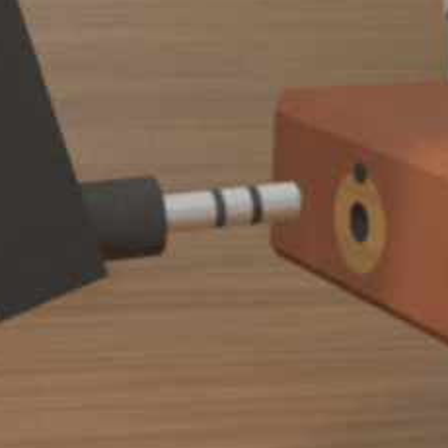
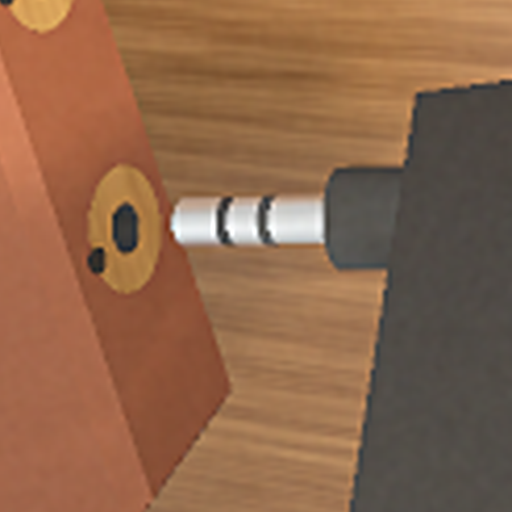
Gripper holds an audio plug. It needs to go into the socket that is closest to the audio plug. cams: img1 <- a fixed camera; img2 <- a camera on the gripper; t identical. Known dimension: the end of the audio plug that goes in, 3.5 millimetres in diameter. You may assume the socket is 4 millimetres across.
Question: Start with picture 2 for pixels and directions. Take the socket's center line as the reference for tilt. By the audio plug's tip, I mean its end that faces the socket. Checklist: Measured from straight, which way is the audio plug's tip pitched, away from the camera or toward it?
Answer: The tip is pitched 5.5° toward the camera.
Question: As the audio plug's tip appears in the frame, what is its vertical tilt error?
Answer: Tip tilted up
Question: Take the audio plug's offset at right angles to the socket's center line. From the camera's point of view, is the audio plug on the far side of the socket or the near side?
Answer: The near side
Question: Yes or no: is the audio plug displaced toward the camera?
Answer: Yes
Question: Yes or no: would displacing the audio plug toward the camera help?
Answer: No
